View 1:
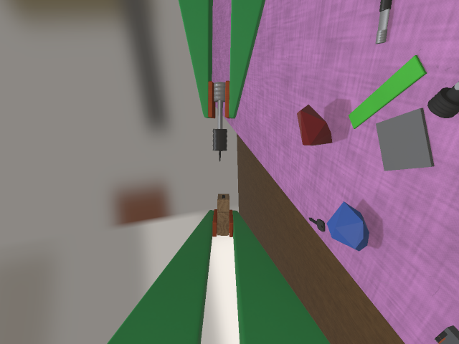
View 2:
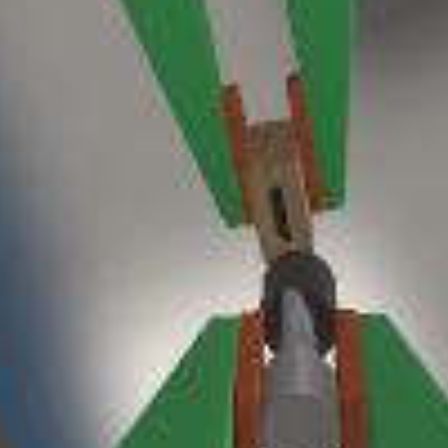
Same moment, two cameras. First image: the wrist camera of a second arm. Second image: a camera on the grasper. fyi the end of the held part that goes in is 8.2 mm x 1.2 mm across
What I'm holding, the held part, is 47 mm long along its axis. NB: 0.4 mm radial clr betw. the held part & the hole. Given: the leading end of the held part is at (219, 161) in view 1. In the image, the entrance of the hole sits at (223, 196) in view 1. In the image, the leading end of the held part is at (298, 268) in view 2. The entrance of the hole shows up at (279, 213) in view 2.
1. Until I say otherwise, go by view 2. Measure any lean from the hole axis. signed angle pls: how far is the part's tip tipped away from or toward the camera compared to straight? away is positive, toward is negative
+2°
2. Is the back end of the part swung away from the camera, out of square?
No
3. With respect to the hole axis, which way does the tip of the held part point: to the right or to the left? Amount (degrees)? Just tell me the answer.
0°
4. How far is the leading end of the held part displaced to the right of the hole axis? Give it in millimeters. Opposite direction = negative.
2.7
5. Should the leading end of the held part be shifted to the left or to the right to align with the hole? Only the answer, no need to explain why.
left
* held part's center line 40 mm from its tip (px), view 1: (220, 95)
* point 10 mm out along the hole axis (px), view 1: (223, 181)
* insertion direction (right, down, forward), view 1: [-0.02, 0.99, 0.15]
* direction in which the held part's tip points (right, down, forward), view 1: [-0.02, 0.98, 0.18]
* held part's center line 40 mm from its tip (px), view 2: (299, 405)
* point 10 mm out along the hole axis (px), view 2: (278, 237)
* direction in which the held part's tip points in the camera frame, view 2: [-0.01, -0.19, 0.98]
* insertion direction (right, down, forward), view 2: [-0.01, -0.22, 0.98]
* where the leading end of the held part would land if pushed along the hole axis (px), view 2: (298, 208)
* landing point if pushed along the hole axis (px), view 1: (219, 196)
